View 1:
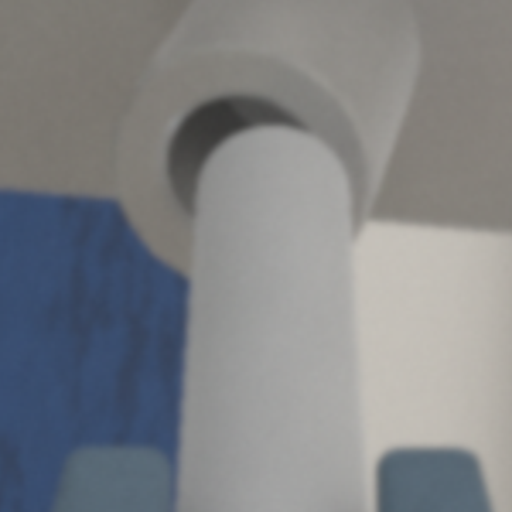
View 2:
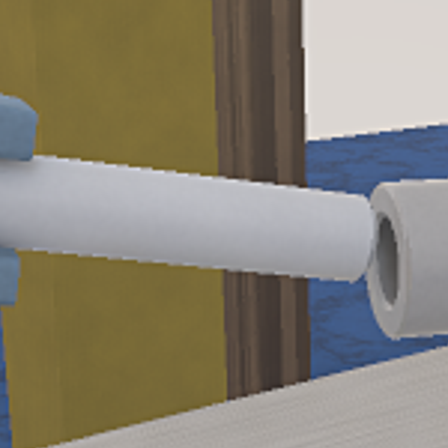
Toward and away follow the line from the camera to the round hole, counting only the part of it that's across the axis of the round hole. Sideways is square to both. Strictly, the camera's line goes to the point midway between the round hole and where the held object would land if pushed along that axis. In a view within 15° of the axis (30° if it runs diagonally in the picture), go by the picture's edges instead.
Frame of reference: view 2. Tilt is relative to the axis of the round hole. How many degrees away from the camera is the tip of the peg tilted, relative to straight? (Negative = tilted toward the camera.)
6.9°

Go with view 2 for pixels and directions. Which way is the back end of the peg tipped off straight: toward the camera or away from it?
The back end is tipped toward the camera.

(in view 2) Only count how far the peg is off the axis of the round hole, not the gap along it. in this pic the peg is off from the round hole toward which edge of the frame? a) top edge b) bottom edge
a

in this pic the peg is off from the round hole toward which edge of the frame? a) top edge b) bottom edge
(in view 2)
a

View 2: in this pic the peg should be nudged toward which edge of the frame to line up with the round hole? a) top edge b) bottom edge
b

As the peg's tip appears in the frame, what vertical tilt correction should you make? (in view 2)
Tip tilted up

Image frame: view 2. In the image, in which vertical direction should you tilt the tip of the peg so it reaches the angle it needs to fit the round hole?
Up
